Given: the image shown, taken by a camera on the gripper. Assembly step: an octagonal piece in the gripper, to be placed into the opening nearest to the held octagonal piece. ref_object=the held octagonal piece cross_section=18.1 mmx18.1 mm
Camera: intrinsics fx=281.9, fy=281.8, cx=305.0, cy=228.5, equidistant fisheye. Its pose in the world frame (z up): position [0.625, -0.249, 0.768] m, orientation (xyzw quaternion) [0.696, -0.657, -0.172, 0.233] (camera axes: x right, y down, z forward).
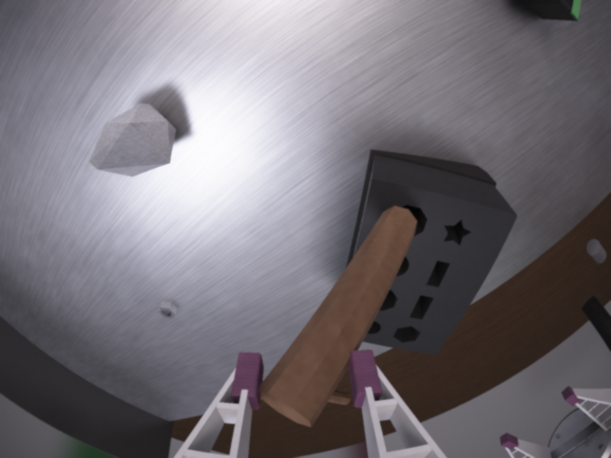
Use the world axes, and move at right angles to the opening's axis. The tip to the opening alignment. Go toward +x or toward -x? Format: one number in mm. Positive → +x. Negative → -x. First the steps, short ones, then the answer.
Move to the right ≈ 5.2 mm, along [0.32, -0.90, 0.31]
Move further from the camera ≈ 4.5 mm, along [-0.95, -0.31, 0.11]
x: 5.2 × 0.32 + 4.5 × -0.95 = -2.6 mm
So: -2.6
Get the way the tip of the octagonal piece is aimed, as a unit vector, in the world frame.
[0.13, -0.57, -0.81]
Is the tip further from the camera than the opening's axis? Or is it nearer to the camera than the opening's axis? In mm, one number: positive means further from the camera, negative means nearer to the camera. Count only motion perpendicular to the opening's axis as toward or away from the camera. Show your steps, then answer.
Tip at x=399, y=222, opening at x=408, y=221
Gap along the axis ≈ 8.0 mm
Pushed straight in, it lands at x=398, y=215
Its miss has a component of 7.4 px nearer to the camera
Scale that way ≈ 1.65 px/mm
Offset = 7.4 / 1.65 = 4.5 mm
So: -4.5
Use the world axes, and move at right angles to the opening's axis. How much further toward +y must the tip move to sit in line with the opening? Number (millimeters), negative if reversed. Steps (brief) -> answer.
Move to the right ≈ 5.2 mm, along [0.32, -0.90, 0.31]
Move further from the camera ≈ 4.5 mm, along [-0.95, -0.31, 0.11]
y: 5.2 × -0.9 + 4.5 × -0.31 = -6.1 mm
So: -6.1
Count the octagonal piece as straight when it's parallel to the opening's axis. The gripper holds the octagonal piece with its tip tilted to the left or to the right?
The tip is tilted to the right.
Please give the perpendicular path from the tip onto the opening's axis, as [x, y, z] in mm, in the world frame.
[-2.6, -6.0, 2.1]
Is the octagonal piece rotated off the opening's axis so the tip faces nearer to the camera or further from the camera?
Nearer
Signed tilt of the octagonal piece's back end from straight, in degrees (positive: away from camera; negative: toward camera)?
+2°
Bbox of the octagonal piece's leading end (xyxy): [382, 206, 416, 237]
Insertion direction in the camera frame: [0.26, -0.51, 0.82]
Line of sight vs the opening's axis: 29°
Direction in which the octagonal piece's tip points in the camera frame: [0.52, -0.54, 0.66]
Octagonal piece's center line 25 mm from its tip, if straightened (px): x=400, y=250
